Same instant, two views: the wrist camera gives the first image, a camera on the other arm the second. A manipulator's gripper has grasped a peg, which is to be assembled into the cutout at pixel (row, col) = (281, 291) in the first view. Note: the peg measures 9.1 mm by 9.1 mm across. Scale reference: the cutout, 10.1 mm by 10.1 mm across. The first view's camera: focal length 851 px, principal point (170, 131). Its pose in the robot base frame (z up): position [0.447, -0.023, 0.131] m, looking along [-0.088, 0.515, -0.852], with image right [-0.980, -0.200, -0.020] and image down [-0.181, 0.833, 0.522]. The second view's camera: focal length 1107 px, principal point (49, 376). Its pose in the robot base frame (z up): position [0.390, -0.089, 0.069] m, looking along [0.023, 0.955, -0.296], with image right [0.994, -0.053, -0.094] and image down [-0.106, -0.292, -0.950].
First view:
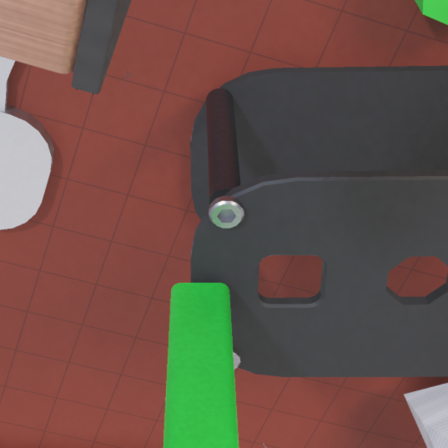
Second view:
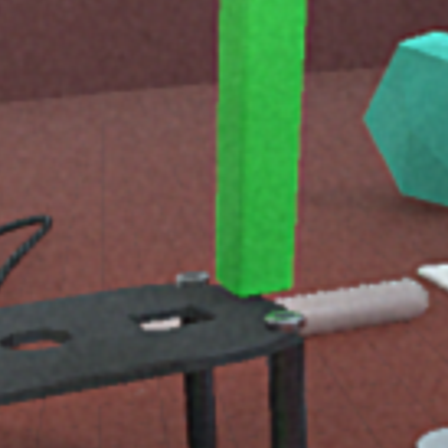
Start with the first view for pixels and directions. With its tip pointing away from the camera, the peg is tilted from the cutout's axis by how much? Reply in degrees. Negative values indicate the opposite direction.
+8

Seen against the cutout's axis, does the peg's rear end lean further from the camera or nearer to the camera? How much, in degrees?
Nearer, 8 deg

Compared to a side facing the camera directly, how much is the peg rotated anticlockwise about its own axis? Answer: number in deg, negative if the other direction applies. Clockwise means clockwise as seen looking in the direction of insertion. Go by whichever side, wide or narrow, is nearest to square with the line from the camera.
0

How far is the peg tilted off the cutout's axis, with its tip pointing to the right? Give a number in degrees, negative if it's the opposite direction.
0

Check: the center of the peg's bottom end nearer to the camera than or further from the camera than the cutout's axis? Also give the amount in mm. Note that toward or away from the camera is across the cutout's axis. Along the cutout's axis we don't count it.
Further, 2 mm

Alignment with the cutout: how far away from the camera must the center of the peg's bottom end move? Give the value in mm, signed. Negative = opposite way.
-2

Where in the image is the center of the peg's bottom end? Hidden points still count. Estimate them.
(200, 305)

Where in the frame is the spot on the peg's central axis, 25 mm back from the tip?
(200, 415)

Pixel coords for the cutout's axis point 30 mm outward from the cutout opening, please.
(314, 439)

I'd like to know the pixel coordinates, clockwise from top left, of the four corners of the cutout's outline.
(259, 257), (325, 256), (321, 305), (257, 305)

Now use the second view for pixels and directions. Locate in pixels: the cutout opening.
(171, 316)

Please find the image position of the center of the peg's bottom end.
(252, 285)

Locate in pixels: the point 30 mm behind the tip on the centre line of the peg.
(259, 77)

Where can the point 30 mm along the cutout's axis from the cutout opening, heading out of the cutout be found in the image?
(157, 99)

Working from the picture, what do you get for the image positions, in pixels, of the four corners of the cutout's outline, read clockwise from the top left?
(125, 314), (190, 303), (219, 318), (150, 330)

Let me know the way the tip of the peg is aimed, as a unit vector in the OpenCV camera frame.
[0.05, 0.90, 0.43]

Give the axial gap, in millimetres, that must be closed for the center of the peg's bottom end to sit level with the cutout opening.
2 mm

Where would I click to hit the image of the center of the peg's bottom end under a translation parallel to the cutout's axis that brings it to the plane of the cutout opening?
(253, 296)

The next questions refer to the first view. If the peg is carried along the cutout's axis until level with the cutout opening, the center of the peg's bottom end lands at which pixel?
(200, 298)

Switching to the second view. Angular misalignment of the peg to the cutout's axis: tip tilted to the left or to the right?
Left

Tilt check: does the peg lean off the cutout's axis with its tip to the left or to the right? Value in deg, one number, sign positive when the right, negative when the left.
-4
